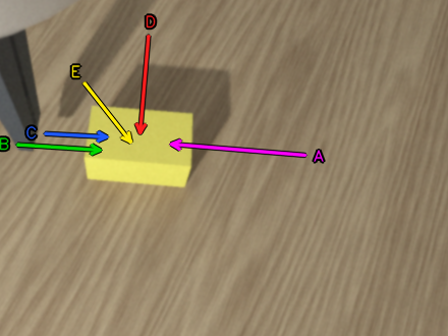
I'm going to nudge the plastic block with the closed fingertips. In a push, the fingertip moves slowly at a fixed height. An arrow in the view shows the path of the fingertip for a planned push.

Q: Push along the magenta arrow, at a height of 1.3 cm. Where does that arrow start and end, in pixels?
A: From [305, 155] to [171, 144]

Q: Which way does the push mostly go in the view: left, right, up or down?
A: left

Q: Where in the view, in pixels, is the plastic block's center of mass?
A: [138, 147]

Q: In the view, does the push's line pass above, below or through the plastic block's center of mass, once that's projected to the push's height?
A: Through it

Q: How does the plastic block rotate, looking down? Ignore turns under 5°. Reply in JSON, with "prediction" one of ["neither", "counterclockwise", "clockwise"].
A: {"prediction": "neither"}
